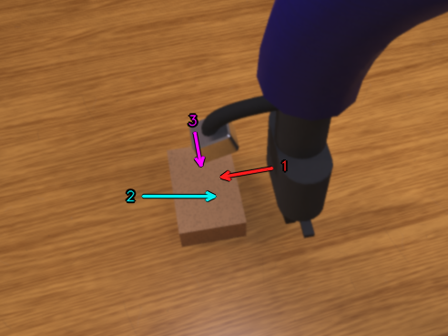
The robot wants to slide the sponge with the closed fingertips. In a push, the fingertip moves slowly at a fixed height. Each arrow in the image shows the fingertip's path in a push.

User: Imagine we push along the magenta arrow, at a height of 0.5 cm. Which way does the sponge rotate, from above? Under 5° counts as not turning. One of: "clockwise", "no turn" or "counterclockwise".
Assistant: no turn
